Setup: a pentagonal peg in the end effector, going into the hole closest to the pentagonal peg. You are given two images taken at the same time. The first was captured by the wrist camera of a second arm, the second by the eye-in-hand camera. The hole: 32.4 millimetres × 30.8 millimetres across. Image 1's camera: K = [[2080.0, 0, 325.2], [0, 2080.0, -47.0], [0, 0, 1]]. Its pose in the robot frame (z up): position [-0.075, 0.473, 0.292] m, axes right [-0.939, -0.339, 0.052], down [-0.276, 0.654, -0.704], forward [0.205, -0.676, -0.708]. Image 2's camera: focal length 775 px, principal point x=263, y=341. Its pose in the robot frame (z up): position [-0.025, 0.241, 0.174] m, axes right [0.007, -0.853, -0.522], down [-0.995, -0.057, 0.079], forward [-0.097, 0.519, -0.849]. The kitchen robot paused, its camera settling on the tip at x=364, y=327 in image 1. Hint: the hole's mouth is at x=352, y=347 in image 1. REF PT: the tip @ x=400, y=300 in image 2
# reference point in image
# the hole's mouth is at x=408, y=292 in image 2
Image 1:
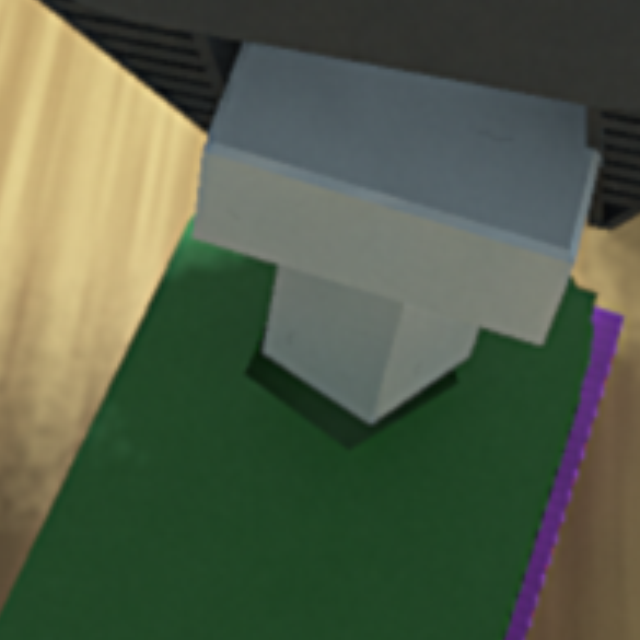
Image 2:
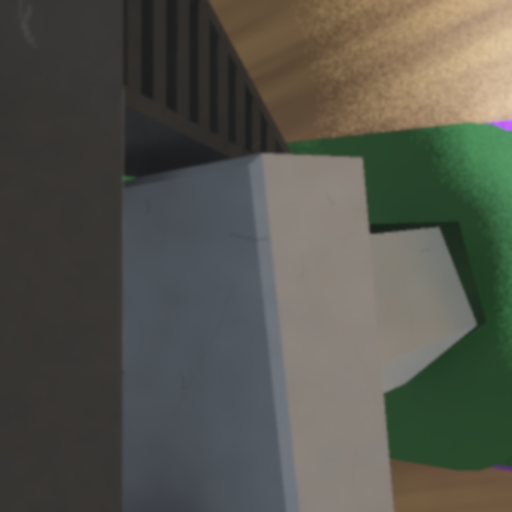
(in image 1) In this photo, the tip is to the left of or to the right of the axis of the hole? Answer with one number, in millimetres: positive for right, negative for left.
1.6

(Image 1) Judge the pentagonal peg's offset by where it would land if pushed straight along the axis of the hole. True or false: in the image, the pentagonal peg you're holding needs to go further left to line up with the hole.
True

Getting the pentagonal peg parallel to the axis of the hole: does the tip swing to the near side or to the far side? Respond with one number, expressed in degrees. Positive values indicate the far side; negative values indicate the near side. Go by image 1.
-1

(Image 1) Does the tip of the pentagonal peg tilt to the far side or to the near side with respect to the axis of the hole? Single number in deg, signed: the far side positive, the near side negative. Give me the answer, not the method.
1

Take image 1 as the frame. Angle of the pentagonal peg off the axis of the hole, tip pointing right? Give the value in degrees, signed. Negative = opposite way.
-5

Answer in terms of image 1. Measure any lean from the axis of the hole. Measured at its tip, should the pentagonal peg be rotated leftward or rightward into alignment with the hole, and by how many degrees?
Rightward, 5°

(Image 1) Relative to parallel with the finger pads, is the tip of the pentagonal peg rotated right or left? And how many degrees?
10° left

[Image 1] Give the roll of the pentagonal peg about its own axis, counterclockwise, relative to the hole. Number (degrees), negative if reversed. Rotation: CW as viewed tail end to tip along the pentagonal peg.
4

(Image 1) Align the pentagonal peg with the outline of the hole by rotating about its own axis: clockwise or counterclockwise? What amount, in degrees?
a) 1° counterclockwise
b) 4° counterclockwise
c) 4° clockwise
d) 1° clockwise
c

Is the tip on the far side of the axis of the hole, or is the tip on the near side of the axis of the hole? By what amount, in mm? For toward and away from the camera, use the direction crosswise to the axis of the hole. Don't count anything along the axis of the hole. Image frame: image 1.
0.6 mm to the far side
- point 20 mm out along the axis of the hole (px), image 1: x=356, y=279
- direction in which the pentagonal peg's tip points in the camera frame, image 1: [-0.11, 0.61, 0.78]
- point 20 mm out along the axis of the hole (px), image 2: x=358, y=294
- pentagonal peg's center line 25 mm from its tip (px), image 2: x=332, y=318
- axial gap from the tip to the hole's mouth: 5.4 mm
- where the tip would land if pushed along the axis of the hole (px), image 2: x=413, y=299
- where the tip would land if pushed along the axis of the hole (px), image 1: x=362, y=344
